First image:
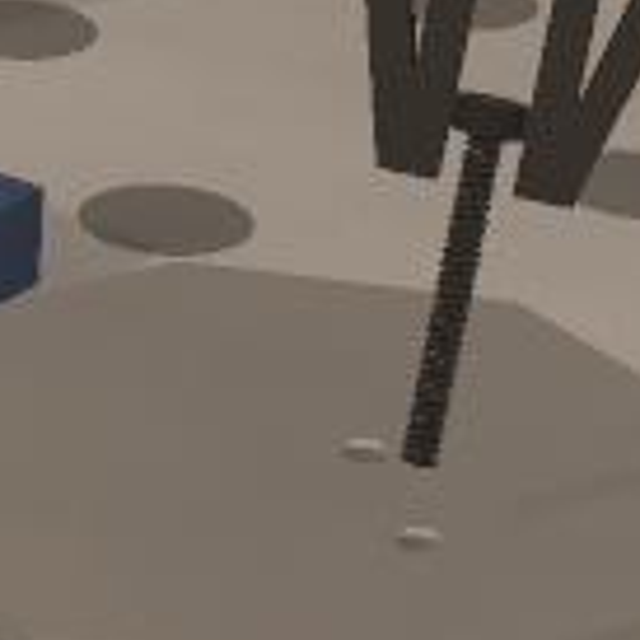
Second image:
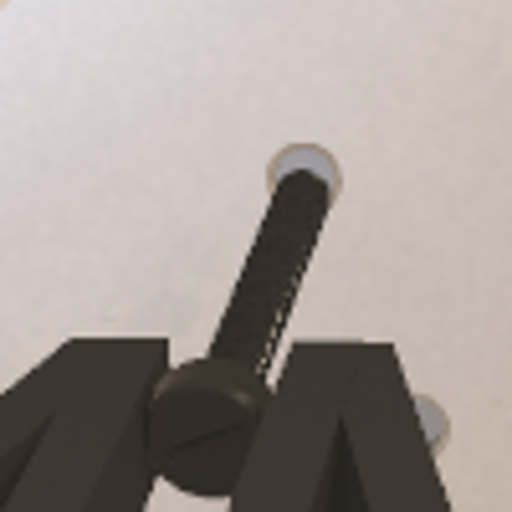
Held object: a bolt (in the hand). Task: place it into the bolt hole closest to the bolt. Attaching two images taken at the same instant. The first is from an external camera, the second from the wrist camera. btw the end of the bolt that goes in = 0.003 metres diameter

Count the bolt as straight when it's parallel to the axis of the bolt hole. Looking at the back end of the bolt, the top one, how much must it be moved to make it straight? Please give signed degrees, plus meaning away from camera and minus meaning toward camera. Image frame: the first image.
-15°
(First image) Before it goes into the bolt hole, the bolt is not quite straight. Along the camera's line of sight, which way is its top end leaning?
Away from the camera
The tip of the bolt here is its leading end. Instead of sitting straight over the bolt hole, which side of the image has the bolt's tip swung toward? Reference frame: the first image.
Left
